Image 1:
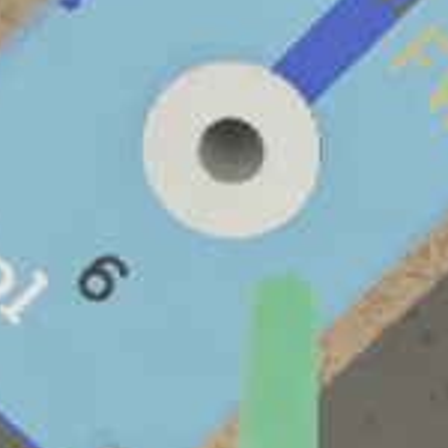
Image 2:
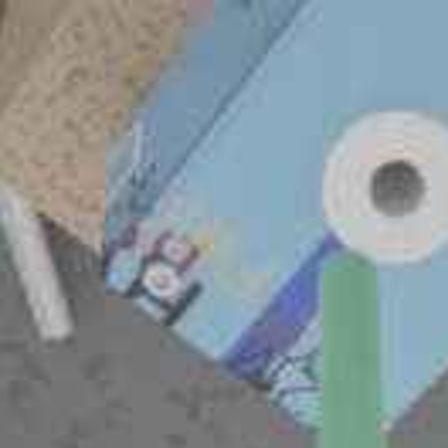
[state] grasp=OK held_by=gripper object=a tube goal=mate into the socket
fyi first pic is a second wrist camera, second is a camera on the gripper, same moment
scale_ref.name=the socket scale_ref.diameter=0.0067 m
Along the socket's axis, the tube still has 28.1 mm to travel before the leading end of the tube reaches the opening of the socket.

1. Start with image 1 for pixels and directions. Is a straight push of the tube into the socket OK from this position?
No. Tilt the tube's tail end 3 degrees to the left, pivoting on its leading end. Move the tube 7.7 mm to the left and 3.6 mm toward the viewer. Then guide it straight in.
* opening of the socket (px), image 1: (231, 152)
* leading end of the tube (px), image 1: (283, 305)
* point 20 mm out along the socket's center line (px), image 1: (213, 218)
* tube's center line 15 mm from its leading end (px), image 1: (280, 378)
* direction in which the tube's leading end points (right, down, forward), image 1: [0.00, -0.51, 0.86]
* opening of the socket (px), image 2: (397, 190)
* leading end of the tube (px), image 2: (348, 278)
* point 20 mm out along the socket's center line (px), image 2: (410, 279)
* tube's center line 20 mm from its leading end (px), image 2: (350, 382)
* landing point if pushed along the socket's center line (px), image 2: (335, 150)
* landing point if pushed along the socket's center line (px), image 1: (299, 203)
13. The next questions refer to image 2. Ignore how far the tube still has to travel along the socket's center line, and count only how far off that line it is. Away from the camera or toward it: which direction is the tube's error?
Toward the camera.
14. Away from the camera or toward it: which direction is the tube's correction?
Away from the camera.
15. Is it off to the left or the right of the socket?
left
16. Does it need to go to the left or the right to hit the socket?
right
